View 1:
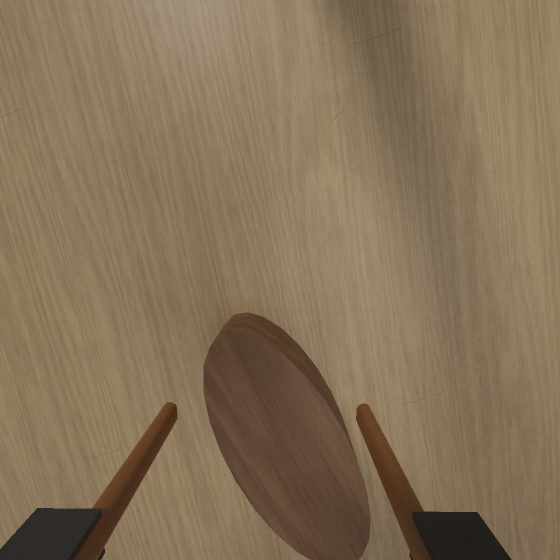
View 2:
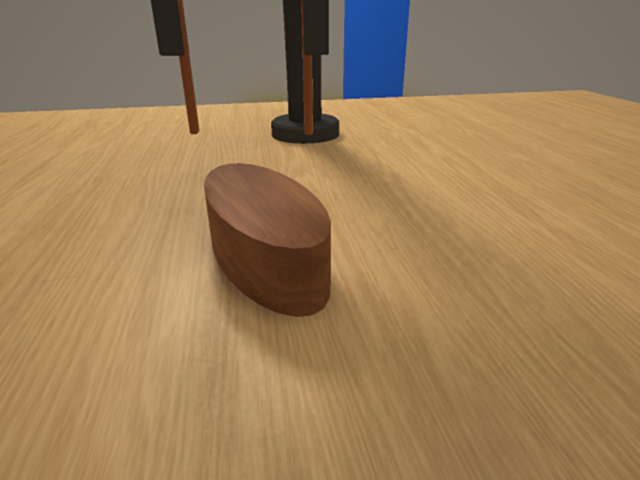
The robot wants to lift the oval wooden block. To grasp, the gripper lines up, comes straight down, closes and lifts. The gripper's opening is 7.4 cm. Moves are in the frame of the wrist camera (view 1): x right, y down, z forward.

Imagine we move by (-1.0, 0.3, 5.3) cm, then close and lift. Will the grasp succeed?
No
